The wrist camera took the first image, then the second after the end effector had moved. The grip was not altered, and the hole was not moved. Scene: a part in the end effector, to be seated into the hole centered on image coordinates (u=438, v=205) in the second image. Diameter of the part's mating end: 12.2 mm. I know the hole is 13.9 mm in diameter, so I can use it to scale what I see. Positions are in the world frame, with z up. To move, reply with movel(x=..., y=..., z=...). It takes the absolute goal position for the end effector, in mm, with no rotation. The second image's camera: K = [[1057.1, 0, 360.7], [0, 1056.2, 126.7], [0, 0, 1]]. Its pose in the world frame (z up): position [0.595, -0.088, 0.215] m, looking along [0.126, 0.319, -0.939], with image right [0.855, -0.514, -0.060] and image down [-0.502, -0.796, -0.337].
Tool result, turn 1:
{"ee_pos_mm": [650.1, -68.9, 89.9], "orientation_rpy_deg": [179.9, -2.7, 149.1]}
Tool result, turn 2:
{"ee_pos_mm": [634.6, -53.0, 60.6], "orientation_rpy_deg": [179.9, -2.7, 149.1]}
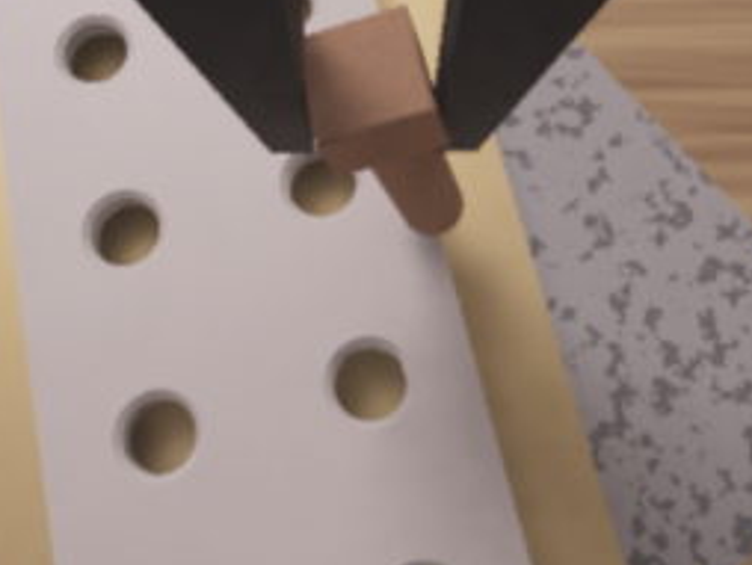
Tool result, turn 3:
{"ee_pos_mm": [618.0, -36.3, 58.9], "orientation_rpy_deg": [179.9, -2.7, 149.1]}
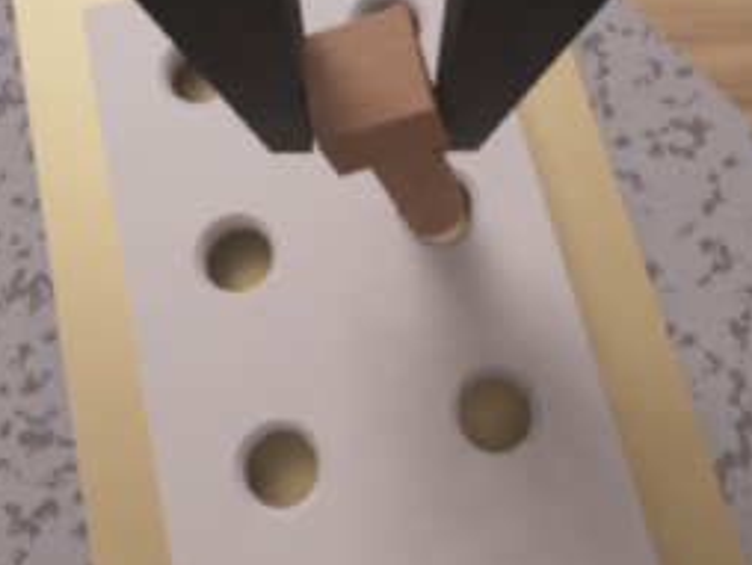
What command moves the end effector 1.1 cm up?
movel(x=618.0, y=-36.3, z=69.9)

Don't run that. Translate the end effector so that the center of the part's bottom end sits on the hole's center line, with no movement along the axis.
movel(x=619.4, y=-36.2, z=58.9)
